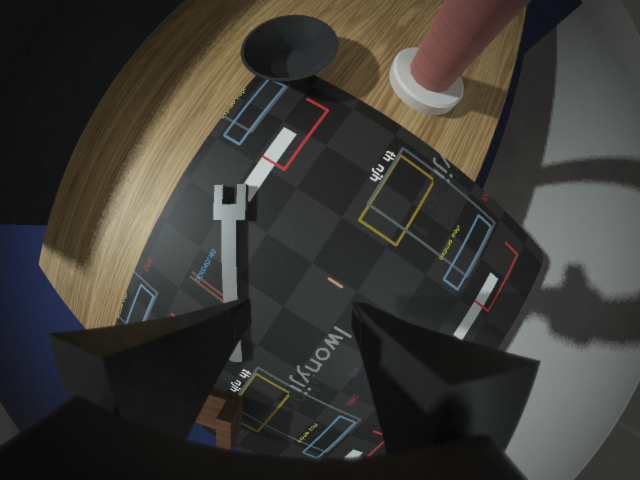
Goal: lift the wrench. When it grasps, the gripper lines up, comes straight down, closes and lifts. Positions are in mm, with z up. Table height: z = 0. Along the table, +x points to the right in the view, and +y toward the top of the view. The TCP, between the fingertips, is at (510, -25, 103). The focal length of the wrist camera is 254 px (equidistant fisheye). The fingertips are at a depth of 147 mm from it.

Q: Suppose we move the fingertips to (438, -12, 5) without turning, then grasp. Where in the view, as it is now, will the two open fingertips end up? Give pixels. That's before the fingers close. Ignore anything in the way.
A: (209, 268) and (265, 270)

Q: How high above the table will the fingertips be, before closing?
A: 5 mm

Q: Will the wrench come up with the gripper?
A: Yes
